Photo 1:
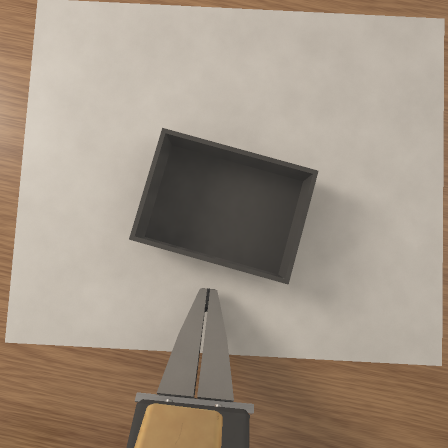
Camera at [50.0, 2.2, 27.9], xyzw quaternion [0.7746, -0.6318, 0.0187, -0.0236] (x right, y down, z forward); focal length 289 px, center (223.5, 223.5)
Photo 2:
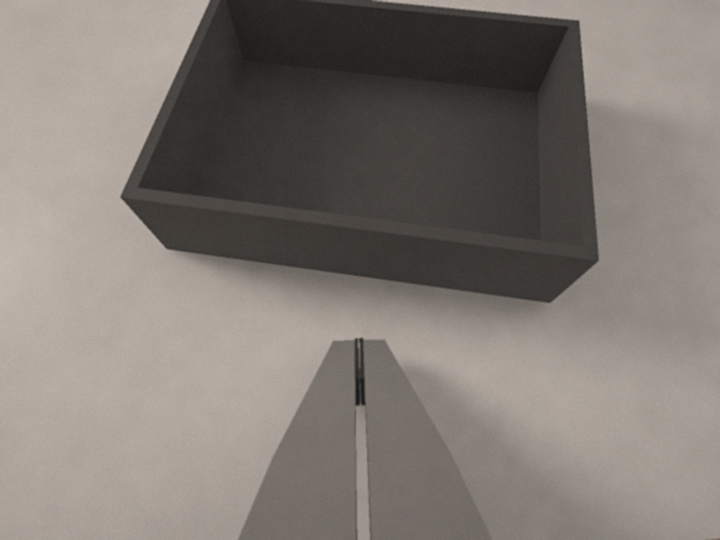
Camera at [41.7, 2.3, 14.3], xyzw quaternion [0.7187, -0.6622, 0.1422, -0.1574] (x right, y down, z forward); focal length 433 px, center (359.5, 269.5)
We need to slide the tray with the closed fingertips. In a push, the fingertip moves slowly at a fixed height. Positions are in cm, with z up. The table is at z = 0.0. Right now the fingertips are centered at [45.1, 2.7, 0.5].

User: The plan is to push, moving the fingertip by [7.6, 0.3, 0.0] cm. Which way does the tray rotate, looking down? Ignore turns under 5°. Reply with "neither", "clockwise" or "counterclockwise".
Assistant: neither

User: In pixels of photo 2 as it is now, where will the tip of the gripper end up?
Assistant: [368, 160]
